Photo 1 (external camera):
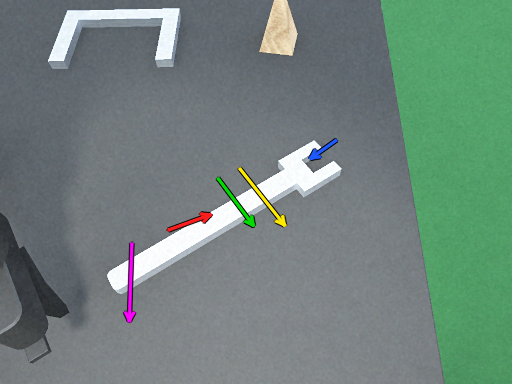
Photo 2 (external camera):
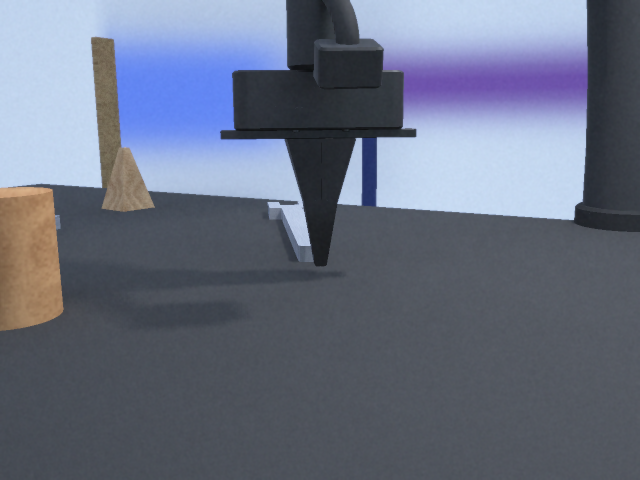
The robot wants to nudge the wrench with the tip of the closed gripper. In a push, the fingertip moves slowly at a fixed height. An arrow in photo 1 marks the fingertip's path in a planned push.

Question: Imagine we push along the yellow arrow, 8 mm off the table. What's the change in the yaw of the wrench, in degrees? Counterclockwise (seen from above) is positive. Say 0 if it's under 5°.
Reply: -23
